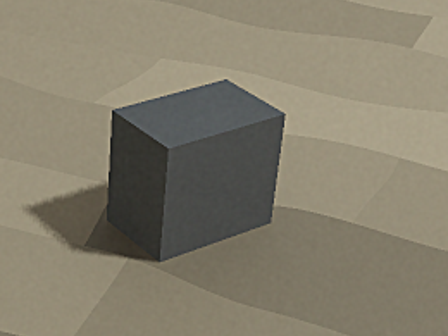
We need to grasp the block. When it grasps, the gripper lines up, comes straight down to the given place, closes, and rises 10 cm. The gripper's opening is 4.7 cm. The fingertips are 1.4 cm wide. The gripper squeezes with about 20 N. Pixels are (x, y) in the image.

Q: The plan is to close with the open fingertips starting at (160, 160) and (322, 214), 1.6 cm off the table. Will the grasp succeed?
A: No.
